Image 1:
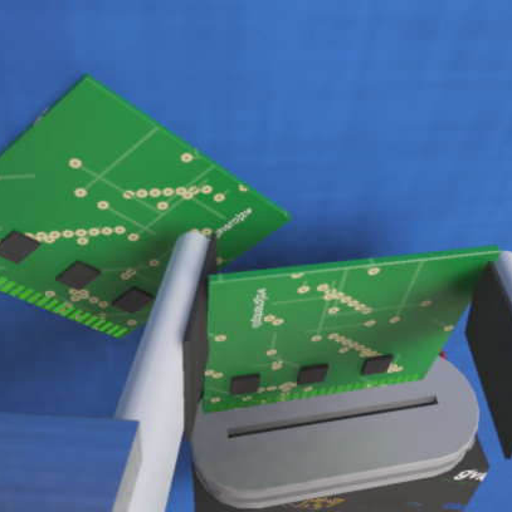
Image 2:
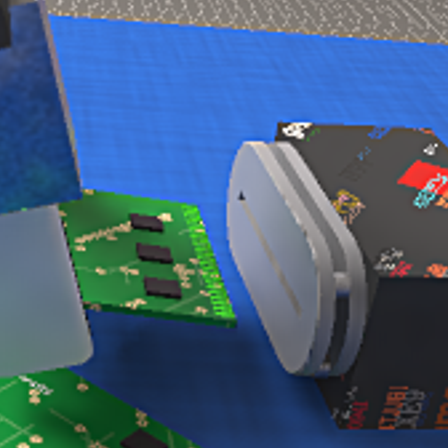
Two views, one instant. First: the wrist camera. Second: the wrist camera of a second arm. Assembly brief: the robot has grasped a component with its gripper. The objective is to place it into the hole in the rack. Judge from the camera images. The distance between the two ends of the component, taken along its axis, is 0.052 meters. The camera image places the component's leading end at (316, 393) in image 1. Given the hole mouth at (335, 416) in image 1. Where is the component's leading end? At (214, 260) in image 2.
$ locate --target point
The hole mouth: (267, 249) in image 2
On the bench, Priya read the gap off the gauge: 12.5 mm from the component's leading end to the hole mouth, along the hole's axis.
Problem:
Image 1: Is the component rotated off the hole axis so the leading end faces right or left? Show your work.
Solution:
Leading end at (316, 393)
50 mm back along its center line: (360, 268)
If it were straight, that would be at (337, 247)
The difference has a component of 26.3 px right
At about 5.94 px/mm, that's 26.3 / 5.94 = 4.4 mm
Its back end leans asin(4.4 / 50) = 5° that way, so its leading end points left
So: left
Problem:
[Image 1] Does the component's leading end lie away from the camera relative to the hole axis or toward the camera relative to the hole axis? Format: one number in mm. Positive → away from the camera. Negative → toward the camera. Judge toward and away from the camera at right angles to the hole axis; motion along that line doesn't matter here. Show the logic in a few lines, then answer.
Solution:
Image 1: leading end at (316, 393), hole at (335, 416)
Image 2: leading end at (214, 260), hole at (267, 249)
Let g be the gap along the axis, d the offset away from image 1's camera, and s the offset to the right in image 1
s ≈ -5.1 mm
In image 1 it looks 3.8 mm out along the axis: 0.45 g + 0.89 d + 0.03 s = 3.8
In image 2 it looks 10.5 mm out along the axis: 0.95 g + 0.23 d + 0.19 s = 10.5
Solving: g = 12.5 mm, d = -1.9 mm
So: -1.9
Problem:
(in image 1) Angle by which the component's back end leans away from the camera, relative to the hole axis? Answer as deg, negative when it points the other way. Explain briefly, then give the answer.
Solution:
If it were straight, the component would be seen about 28° from end-on
It's seen about 25° from end-on
Its back end leans 28 - 25 = 3° toward the camera, so its leading end points away from the camera
So: -3
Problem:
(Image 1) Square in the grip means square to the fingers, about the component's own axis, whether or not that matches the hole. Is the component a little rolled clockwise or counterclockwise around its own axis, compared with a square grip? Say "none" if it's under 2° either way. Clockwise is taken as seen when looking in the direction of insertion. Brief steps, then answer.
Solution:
Across its leading end, its midline runs from (205, 410) to (419, 377)
Square in the fingers, that would run from (206, 382) to (425, 403)
So it's rolled about 14° counterclockwise
So: counterclockwise
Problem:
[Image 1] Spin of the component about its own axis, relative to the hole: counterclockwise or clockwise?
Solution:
counterclockwise
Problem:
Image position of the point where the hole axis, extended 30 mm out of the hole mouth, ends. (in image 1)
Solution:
(348, 347)
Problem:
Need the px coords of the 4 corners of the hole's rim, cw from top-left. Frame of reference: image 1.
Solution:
(226, 428), (435, 395), (438, 404), (227, 438)
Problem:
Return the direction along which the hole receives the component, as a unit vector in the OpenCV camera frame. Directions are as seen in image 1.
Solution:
[-0.05, 0.75, 0.66]
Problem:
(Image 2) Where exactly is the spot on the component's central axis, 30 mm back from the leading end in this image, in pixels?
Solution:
(70, 240)
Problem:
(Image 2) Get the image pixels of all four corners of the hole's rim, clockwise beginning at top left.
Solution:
(240, 190), (302, 309), (299, 319), (238, 199)
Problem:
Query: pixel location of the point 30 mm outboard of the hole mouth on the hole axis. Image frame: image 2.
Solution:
(126, 245)
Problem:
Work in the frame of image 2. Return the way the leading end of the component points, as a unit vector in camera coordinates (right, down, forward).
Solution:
[0.98, 0.13, 0.14]
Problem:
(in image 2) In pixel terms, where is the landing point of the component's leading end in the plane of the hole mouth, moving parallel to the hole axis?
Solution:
(273, 262)
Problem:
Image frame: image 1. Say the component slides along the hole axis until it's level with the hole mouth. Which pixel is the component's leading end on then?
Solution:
(313, 419)
